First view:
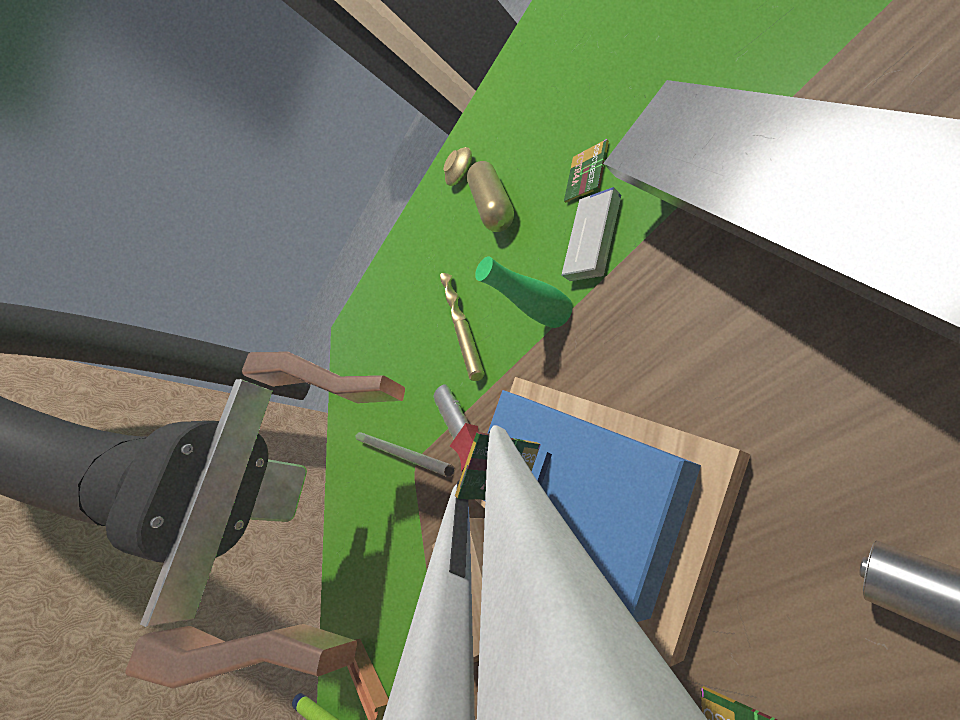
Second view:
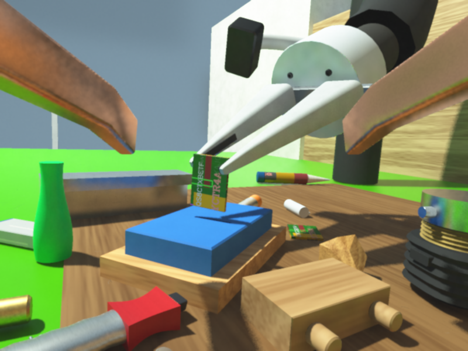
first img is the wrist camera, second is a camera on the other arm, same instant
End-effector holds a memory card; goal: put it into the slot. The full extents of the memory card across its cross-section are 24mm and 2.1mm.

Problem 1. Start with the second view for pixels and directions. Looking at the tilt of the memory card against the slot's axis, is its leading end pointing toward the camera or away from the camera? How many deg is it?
Away, 1 degree
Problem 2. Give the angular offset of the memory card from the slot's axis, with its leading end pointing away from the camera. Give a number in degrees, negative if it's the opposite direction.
+1
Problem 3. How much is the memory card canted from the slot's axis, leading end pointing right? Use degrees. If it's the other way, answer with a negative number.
-2
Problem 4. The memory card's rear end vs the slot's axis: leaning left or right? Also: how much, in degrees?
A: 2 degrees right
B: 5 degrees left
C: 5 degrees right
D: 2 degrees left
A
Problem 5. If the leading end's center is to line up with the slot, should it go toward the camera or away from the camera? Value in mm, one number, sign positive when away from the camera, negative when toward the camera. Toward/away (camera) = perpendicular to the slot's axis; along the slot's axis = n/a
-1
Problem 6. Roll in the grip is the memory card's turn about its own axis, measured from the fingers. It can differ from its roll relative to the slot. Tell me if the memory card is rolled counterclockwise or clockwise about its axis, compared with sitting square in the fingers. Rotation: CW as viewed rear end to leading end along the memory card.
Counterclockwise
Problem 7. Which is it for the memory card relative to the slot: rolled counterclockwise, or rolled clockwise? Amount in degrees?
Clockwise, 2 degrees
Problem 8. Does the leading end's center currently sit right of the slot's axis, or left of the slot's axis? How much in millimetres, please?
Left, 3 mm
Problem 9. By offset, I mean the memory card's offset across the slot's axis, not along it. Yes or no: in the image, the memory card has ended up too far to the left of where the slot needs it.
Yes
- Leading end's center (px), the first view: (529, 471)
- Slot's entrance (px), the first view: (539, 481)
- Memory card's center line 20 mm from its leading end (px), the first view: (492, 467)
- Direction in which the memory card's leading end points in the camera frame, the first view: [0.77, 0.25, 0.59]
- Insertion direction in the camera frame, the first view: [0.75, 0.29, 0.59]
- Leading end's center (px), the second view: (207, 208)
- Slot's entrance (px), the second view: (212, 219)
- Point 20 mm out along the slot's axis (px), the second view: (213, 187)
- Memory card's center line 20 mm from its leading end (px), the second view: (209, 175)
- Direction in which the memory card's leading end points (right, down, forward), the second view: [-0.08, 0.99, 0.14]
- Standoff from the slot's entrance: 7 mm
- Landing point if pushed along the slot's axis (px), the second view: (207, 219)
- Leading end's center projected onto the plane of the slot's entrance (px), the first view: (540, 473)
